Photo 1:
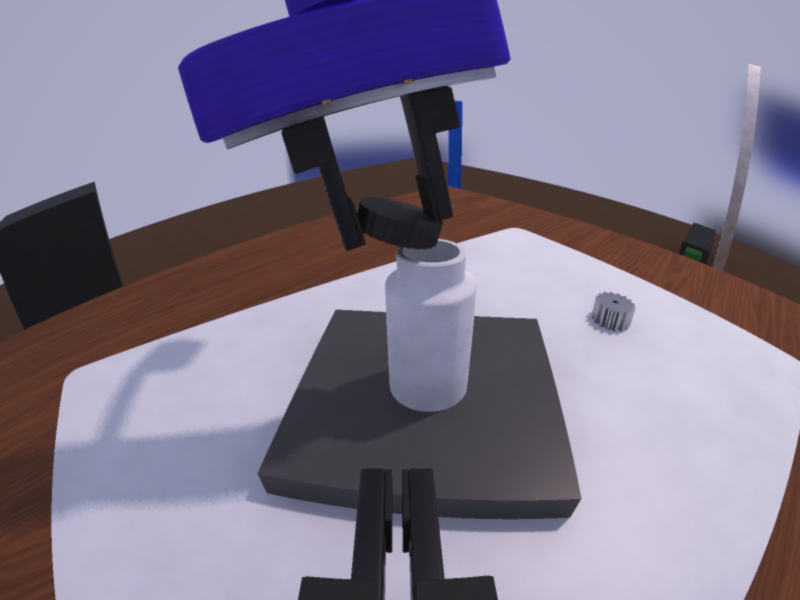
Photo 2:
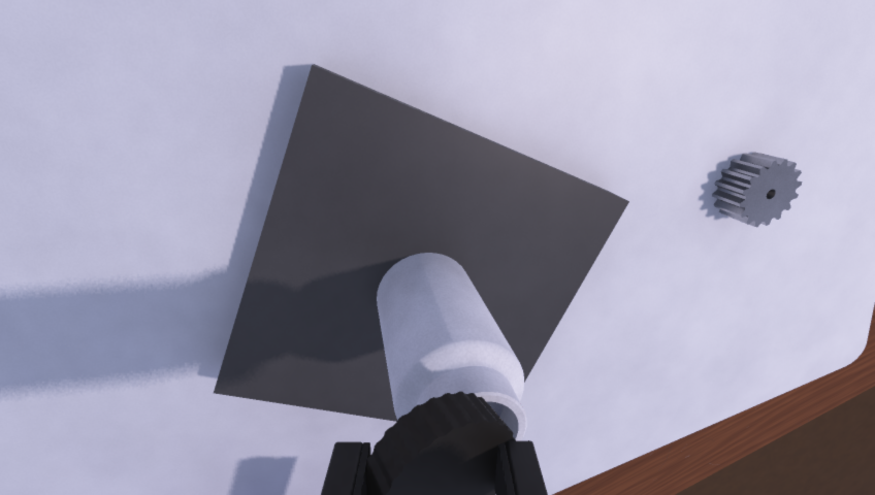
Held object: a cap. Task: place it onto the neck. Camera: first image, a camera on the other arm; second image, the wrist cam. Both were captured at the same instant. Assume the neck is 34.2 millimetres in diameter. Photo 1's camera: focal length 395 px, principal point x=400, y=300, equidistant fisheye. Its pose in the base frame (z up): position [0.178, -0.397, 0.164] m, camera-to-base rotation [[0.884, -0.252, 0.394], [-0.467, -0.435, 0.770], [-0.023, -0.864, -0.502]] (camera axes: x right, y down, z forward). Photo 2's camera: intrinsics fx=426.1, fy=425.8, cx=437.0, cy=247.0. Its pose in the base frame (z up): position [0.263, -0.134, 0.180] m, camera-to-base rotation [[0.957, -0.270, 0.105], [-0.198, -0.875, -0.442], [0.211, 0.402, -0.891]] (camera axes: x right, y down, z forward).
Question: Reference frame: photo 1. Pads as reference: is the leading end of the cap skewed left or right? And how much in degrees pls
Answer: left, 28°

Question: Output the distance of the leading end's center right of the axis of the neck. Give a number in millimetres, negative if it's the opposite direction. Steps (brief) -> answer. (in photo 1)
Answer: Leading end at x=396, y=232, neck at x=431, y=250
Gap along the axis ≈ 8.9 mm
Pushed straight on, it lands at x=396, y=249
Its miss has a component of 34.8 px left
Scale that way ≈ 2.04 px/mm
Offset = 34.8 / 2.04 = 17.1 mm
=> -17.1

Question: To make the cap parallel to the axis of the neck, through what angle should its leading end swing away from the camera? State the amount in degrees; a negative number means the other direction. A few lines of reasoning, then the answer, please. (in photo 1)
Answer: Leading end at x=396, y=232
10 mm back along its center line: x=401, y=212
If it were straight, that would be at x=395, y=212
The difference has a component of 0.4 px farther from the camera
At about 0.63 px/mm, that's 0.4 / 0.63 = 0.6 mm
Its rear end leans asin(0.6 / 10) = 3° that way, so its leading end points closer to the camera
=> 3
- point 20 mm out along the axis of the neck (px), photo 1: x=431, y=211
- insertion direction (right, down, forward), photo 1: [0.02, 0.86, 0.50]
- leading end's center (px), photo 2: x=432, y=452
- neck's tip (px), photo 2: x=476, y=436
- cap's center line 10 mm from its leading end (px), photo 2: x=450, y=482
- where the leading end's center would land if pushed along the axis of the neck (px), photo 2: x=426, y=427
